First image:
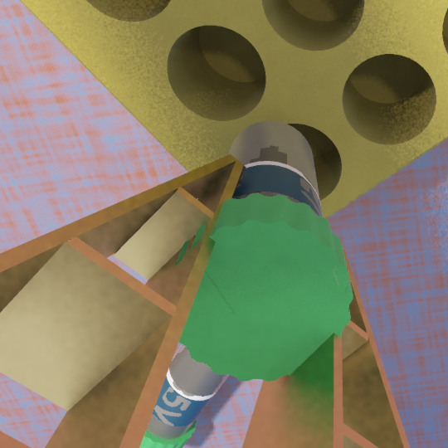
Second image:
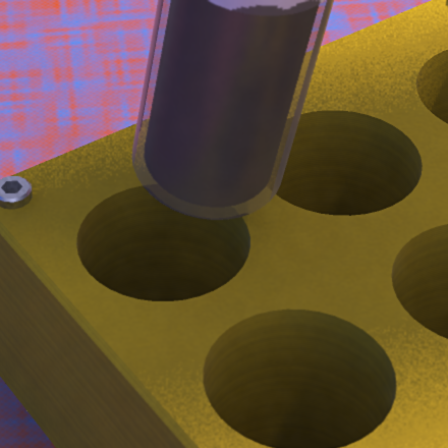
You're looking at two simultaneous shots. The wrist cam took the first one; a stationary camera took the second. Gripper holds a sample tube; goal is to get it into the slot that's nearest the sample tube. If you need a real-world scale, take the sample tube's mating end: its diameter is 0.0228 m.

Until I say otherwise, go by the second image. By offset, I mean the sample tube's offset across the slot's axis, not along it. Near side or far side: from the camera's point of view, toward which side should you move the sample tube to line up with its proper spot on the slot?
Near side

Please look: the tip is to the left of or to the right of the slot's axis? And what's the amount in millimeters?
Right, 6.4 mm

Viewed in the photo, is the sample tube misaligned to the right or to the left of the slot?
Right

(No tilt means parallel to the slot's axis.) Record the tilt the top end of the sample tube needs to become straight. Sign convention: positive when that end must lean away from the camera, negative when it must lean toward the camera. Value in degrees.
7.6°

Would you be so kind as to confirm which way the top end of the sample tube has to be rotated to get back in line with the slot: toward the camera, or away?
Away

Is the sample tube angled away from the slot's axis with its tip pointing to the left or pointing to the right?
Left

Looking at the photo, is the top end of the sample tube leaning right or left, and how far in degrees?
Right, 8.0°

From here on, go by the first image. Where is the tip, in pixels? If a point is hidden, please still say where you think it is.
[271, 160]

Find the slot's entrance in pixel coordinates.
[296, 165]

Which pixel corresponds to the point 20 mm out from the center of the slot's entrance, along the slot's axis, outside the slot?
[289, 197]

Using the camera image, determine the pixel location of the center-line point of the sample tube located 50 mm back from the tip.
[267, 228]

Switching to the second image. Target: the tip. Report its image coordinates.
[206, 166]

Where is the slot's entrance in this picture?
[163, 240]

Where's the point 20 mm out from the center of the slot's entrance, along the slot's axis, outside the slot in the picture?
[162, 137]

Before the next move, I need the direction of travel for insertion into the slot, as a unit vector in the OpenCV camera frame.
[0.04, 0.74, 0.67]

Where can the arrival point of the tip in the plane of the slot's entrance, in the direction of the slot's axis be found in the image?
[205, 217]

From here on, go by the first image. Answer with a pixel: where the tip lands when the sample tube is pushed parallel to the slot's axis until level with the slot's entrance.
[276, 146]

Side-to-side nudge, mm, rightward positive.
7.2 mm

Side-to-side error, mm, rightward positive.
-7.2 mm
